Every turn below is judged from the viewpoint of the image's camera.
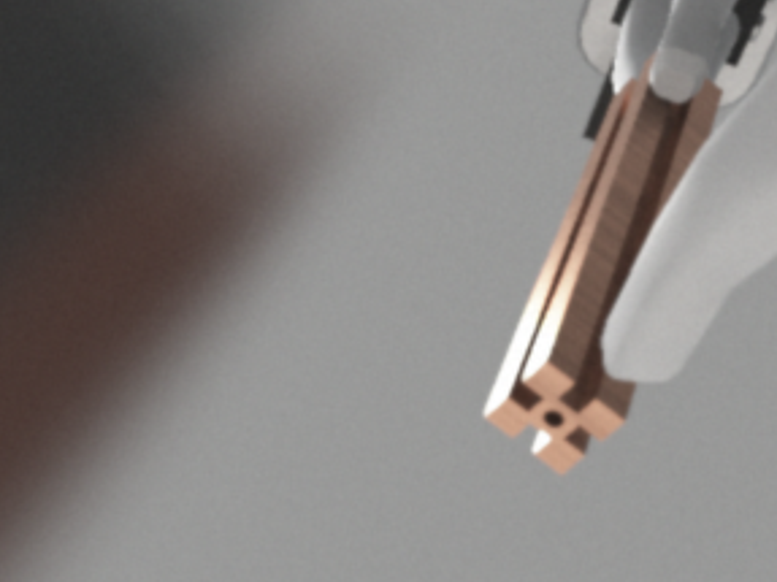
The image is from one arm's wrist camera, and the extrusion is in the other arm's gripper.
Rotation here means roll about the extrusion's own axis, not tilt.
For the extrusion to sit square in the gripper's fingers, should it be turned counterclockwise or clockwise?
counterclockwise

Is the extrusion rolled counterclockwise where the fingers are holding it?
no
